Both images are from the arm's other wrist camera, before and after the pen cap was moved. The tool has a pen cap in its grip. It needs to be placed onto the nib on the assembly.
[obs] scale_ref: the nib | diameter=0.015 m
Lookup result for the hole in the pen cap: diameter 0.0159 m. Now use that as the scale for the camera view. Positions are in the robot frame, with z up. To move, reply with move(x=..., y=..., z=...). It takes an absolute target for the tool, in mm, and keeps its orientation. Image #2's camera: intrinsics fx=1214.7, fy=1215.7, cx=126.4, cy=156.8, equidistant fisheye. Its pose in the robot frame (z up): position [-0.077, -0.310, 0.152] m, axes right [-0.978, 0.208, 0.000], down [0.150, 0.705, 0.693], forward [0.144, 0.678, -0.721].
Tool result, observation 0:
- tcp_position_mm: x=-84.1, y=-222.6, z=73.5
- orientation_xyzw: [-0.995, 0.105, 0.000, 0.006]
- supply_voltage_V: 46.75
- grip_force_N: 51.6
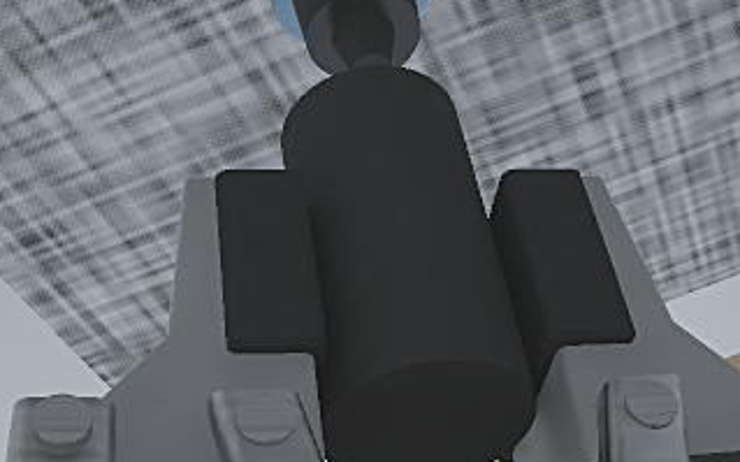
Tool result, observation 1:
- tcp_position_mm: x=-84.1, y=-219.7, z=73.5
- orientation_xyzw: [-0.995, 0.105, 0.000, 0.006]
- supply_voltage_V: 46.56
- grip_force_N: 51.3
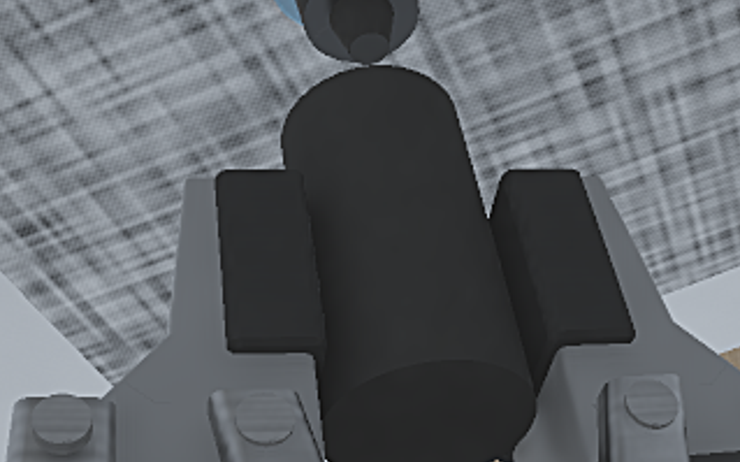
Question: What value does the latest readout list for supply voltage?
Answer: 46.56 V
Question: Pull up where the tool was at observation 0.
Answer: x=-84.1, y=-222.6, z=73.5
